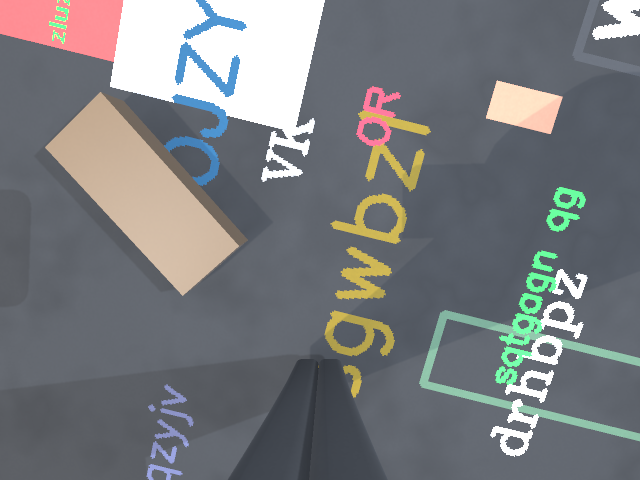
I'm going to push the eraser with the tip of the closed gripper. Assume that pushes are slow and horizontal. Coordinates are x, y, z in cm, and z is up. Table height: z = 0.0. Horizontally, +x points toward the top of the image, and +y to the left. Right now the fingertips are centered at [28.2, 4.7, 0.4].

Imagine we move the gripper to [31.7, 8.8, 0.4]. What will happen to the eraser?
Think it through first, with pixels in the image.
The push goes from [319, 376] to [173, 257].
In the image, it goes mostly left.
The center of mass is at [152, 196].
The push's line passes below the center of mass.
Pushing left, below the center of mass, turns it clockwise.
Answer: It slides, and turns clockwise by about 15° (seen from above).

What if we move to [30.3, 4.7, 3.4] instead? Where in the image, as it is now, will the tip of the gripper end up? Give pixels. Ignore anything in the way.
[314, 351]
